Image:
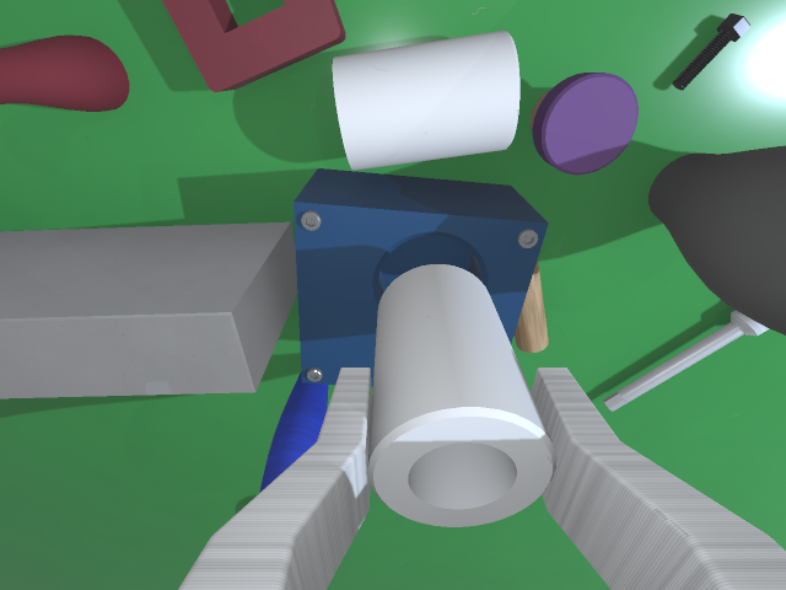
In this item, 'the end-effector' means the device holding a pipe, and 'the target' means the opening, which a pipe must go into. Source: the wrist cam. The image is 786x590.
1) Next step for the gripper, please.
It's lined up and straight, so slide it straight in.
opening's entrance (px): (430,286)
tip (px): (434,315)
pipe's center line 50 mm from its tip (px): (458,456)
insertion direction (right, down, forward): [0.00, -0.51, 0.86]
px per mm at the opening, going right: 2.9
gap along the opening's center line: 18.1 mm
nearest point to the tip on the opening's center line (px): (434,315)
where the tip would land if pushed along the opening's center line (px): (429,286)
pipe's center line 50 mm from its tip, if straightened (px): (458,456)
